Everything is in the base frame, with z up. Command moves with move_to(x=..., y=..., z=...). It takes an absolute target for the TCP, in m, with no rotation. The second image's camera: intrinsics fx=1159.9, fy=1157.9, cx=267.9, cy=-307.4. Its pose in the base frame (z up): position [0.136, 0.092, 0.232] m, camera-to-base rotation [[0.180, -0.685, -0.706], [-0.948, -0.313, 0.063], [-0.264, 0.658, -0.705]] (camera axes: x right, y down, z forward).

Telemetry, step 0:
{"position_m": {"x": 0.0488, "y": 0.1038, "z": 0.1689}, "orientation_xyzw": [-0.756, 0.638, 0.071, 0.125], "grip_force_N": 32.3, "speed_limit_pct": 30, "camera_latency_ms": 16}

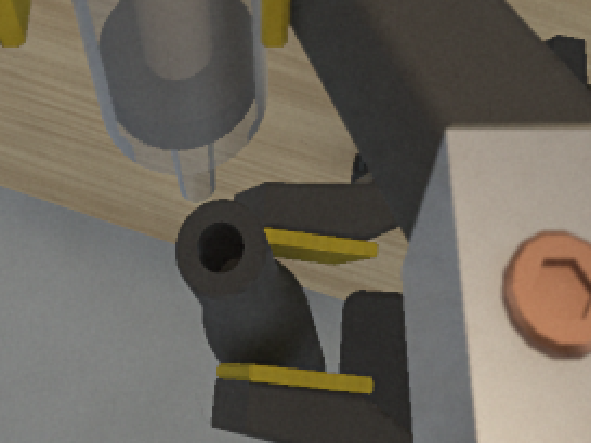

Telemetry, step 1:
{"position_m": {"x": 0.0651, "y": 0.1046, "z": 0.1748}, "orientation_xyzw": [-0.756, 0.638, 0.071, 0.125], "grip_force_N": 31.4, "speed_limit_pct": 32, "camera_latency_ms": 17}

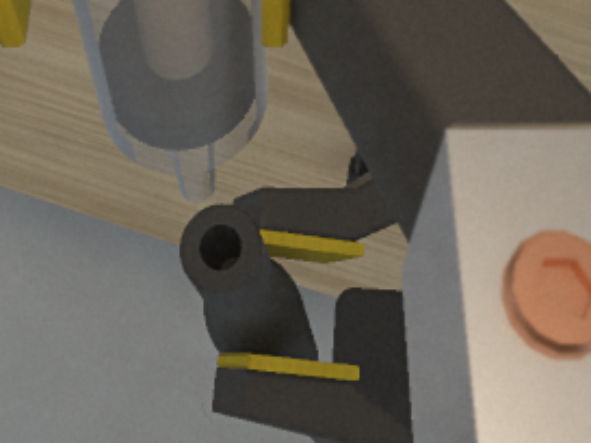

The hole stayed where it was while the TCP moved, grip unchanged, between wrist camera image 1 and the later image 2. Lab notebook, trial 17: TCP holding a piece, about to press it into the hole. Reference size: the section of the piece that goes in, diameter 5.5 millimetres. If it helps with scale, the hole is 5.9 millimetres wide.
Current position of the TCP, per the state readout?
{"x": 0.0651, "y": 0.1046, "z": 0.1748}
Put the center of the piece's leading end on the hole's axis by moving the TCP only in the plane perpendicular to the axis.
move_to(x=0.0648, y=0.1043, z=0.1765)
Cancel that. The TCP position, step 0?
{"x": 0.0488, "y": 0.1038, "z": 0.1689}
